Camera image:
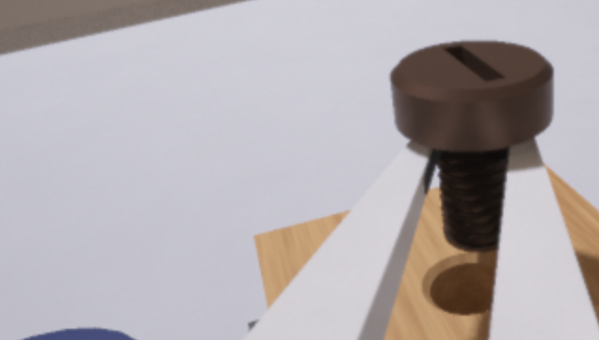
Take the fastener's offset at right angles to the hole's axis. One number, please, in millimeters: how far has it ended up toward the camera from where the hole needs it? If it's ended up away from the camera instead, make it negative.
-7.4 mm

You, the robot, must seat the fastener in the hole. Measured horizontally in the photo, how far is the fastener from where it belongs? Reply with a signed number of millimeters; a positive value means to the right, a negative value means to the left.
+3.6 mm
